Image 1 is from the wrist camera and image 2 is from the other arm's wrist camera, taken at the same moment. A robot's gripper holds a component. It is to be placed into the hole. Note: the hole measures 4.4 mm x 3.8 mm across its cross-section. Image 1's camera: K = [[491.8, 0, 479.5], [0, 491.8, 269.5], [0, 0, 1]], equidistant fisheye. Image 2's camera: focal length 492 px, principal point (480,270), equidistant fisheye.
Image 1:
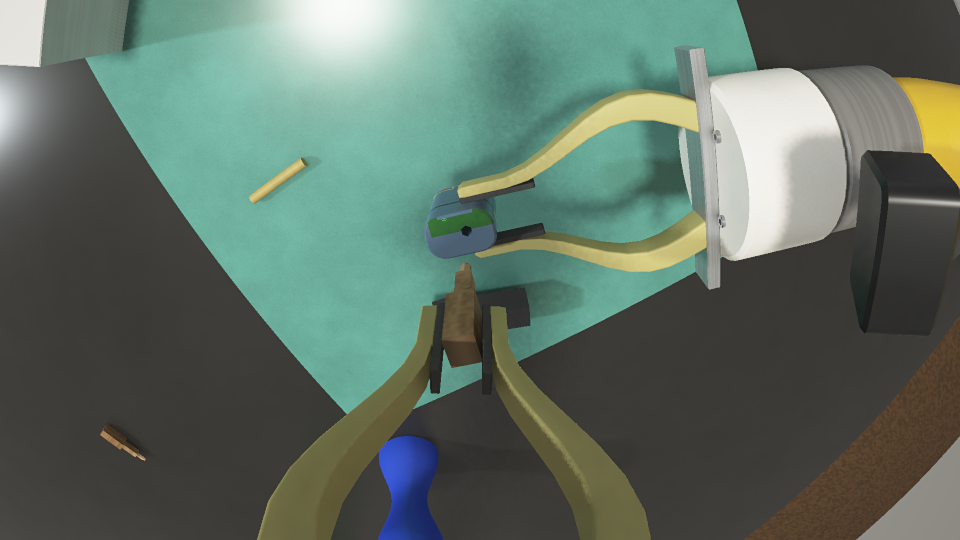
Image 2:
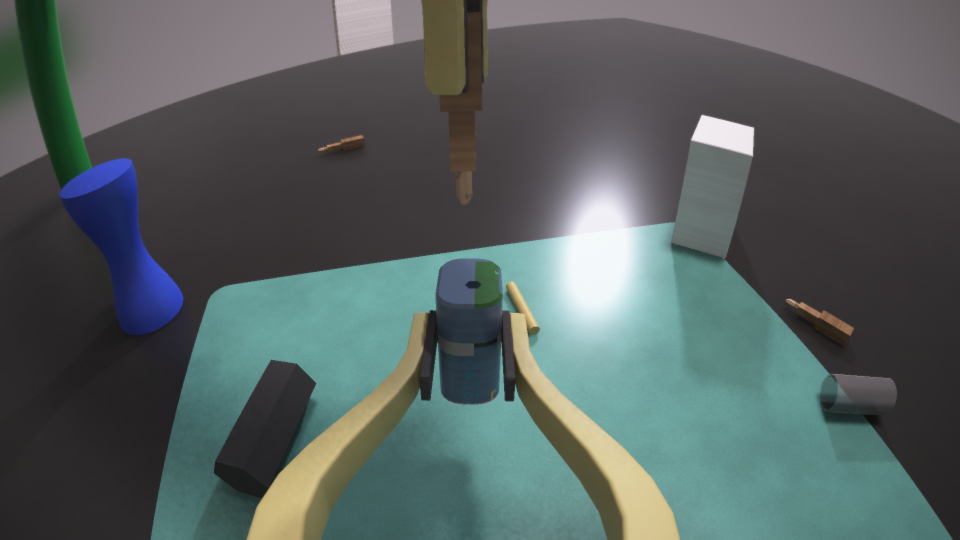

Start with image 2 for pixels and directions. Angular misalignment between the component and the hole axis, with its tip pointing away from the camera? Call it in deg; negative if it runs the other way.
1
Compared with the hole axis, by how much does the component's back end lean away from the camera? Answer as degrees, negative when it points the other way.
-1
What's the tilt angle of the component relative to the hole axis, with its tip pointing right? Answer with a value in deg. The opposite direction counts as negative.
1
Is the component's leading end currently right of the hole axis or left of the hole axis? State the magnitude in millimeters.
2.0 mm left
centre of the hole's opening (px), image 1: (466,231)
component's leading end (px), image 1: (466,264)
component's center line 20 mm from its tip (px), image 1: (464,297)
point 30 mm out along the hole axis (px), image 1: (462,270)
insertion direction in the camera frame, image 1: [0.02, -0.47, 0.88]
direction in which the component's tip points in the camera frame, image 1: [0.00, -0.49, 0.87]
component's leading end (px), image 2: (464,203)
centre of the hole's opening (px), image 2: (473,284)
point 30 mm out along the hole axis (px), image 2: (473,173)
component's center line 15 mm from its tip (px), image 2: (462,142)
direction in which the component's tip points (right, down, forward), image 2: [0.02, 0.87, 0.49]
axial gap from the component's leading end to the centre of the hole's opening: 22.7 mm
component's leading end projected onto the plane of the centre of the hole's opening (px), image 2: (465,285)
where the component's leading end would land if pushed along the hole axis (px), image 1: (468,235)
